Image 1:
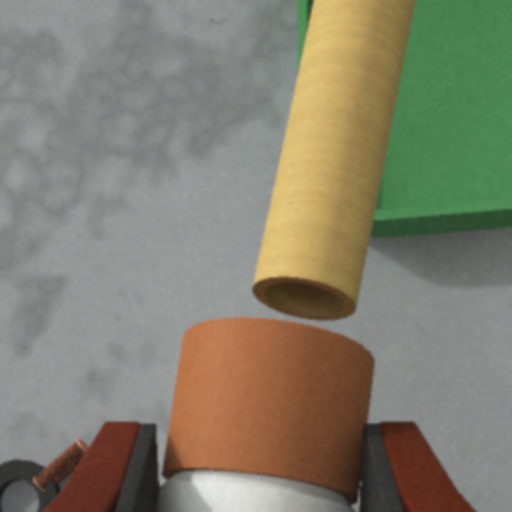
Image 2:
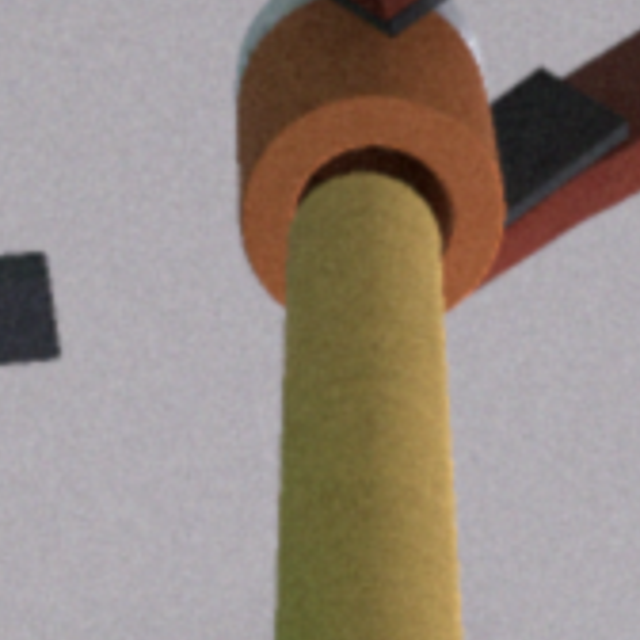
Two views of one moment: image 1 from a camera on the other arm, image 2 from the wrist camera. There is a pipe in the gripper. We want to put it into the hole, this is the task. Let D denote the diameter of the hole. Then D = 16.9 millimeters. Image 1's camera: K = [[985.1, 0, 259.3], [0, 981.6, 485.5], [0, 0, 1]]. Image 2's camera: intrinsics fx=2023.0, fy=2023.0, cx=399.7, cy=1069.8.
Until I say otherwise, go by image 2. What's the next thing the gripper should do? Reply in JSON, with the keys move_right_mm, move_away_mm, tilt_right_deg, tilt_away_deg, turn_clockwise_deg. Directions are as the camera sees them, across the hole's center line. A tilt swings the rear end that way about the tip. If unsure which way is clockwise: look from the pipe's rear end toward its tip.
{"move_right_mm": 1.2, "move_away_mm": 2.6, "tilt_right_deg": 2, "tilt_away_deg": 3, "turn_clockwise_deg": 0}
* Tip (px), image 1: [303, 299]
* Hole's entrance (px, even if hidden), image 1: [279, 349]
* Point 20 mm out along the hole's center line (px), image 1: [296, 224]
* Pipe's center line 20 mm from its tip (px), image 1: [328, 180]
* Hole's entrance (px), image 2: [372, 222]
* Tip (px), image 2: [363, 247]
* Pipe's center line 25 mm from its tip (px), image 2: [365, 382]
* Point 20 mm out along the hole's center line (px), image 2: [383, 333]
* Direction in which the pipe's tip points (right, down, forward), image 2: [-0.02, -0.78, 0.63]
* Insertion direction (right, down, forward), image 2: [-0.06, -0.81, 0.58]
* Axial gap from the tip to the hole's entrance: 8.6 mm
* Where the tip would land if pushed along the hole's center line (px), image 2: [359, 201]
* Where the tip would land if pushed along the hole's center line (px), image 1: [296, 353]
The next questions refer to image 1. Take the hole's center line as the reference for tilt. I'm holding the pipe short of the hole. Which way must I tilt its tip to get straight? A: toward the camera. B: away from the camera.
B
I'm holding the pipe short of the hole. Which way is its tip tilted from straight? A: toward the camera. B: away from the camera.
A
